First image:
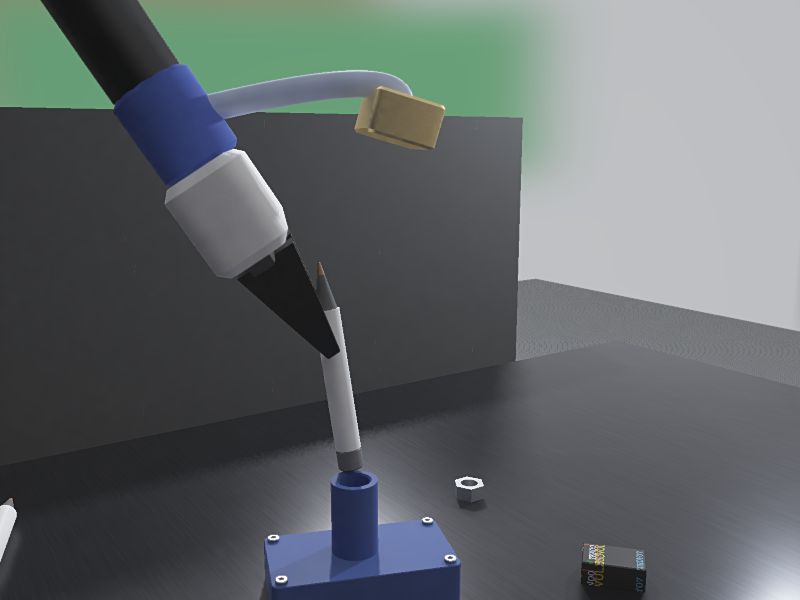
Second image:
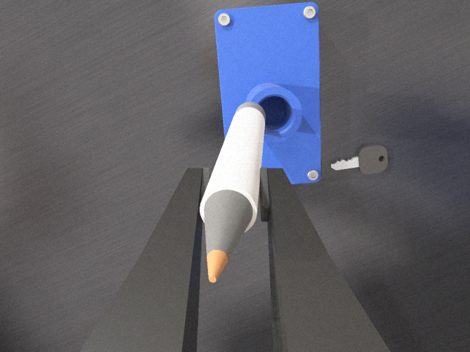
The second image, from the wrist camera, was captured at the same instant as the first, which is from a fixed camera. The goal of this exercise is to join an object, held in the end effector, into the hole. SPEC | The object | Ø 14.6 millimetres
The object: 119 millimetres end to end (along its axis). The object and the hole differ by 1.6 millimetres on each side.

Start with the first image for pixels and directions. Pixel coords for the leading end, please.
(351, 467)
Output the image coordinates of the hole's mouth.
(354, 479)
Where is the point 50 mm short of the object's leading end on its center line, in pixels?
(337, 383)
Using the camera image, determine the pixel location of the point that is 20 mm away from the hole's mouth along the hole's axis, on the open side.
(353, 445)
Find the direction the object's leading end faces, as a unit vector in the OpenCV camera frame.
[0.14, 0.98, 0.12]
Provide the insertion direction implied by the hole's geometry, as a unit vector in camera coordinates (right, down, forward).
[0.00, 0.98, 0.20]
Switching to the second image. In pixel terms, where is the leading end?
(250, 116)
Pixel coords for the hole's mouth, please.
(274, 115)
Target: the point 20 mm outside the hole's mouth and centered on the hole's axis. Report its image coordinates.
(279, 121)
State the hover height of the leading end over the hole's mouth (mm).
2.1 mm
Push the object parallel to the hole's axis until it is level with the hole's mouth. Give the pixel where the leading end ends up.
(250, 115)
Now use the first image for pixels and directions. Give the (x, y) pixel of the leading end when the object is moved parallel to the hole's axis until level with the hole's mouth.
(351, 471)
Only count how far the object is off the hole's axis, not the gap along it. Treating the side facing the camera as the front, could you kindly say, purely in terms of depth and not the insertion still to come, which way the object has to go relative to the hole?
Toward the front
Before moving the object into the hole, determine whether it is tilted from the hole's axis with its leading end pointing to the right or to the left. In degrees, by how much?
right, 8 deg
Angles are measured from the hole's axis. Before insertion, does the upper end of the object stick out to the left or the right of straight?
left
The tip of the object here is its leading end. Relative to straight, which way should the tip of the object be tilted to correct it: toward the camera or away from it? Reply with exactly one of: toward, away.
away
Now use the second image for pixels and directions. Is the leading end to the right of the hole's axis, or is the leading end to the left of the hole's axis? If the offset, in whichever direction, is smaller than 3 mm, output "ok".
left
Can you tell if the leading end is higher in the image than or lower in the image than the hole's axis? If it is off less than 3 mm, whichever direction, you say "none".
none
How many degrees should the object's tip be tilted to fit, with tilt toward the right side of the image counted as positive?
-6°
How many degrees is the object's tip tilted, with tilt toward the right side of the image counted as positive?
6°
